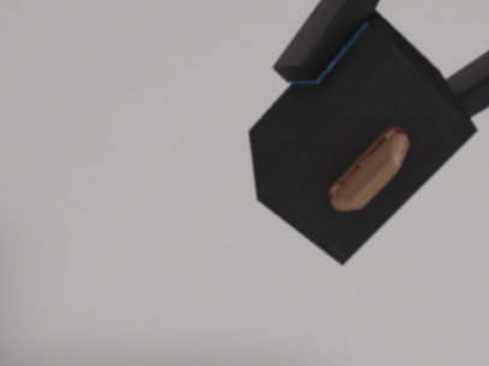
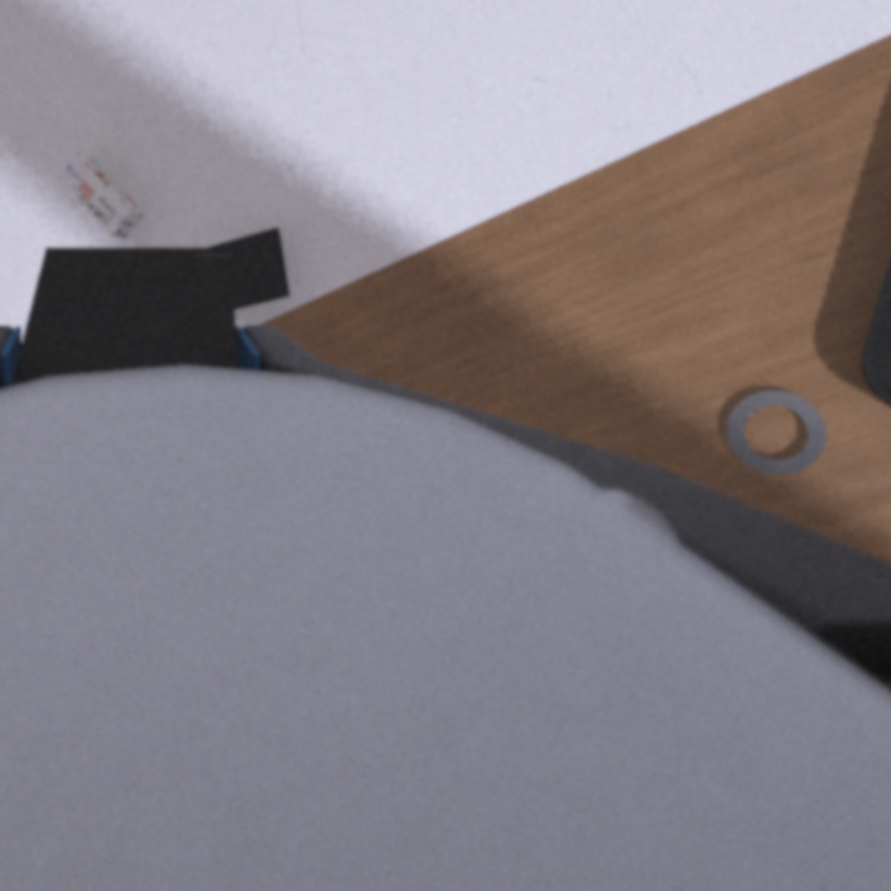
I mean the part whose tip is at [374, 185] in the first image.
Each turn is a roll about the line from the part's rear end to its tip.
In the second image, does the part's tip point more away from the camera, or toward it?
Away
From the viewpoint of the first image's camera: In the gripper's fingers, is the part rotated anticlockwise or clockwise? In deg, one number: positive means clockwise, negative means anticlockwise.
-4
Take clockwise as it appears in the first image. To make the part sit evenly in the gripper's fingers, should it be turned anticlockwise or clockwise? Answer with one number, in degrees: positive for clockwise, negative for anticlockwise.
4
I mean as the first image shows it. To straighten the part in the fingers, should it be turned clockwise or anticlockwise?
Clockwise
